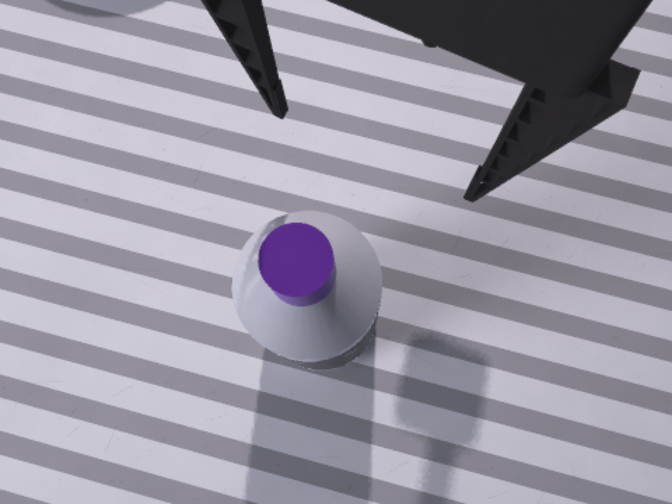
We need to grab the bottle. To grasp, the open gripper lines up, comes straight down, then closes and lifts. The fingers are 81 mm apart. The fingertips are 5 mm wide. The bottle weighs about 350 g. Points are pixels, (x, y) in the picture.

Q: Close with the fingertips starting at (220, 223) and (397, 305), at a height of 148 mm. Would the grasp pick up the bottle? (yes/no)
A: yes
